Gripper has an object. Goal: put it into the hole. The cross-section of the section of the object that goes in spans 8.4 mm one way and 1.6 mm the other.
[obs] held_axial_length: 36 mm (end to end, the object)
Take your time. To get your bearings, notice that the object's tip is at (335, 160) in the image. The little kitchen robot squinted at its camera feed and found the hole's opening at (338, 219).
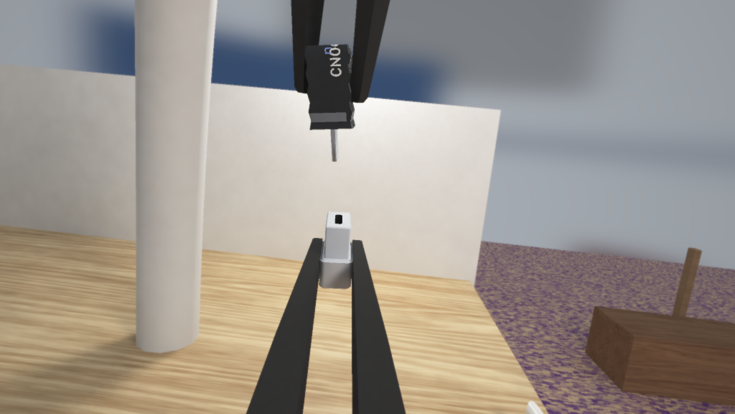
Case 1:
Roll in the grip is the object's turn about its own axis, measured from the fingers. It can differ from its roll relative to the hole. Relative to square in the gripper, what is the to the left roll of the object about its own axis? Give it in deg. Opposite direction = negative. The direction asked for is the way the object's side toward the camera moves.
-23

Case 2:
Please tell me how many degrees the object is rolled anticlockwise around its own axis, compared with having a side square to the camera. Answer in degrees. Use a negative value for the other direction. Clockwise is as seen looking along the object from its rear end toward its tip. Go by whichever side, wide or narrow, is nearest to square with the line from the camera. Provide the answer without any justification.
-6

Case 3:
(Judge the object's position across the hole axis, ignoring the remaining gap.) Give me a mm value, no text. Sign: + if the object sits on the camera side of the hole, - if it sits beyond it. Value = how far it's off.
-2

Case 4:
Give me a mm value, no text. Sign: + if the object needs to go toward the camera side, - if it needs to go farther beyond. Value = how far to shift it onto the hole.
2

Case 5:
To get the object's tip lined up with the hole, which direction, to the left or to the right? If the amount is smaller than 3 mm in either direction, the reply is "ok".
ok

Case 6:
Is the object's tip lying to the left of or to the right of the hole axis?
left

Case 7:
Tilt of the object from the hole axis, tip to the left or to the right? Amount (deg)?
right, 6 degrees

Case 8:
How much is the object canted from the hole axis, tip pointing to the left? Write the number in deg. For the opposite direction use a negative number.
-6

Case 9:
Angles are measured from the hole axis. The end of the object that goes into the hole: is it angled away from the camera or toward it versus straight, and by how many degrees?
Toward the camera, 3°

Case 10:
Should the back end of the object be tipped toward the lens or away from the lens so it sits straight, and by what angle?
Toward the lens, 3°
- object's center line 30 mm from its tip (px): (330, 68)
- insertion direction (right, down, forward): [-0.08, 0.94, 0.32]
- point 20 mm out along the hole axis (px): (341, 165)
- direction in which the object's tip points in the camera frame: [0.03, 0.96, 0.28]
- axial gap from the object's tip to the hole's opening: 22 mm
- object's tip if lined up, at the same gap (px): (342, 161)
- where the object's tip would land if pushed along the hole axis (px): (332, 217)
